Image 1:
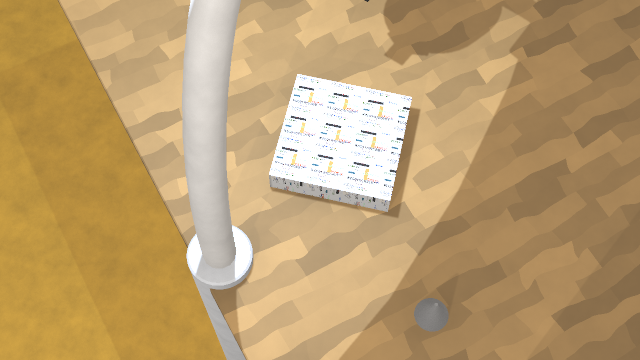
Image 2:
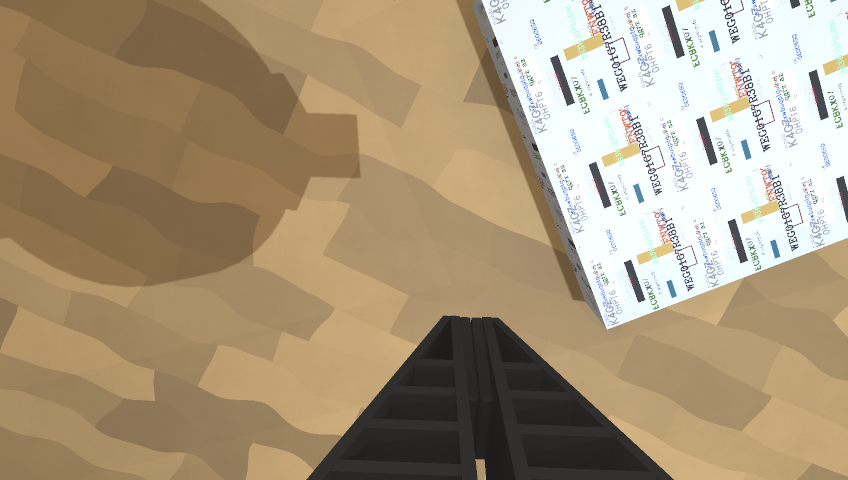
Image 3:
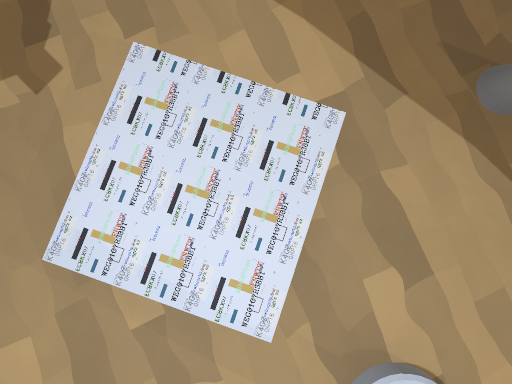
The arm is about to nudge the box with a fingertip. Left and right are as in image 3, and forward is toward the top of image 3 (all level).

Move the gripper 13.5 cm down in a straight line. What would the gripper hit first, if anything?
Nothing
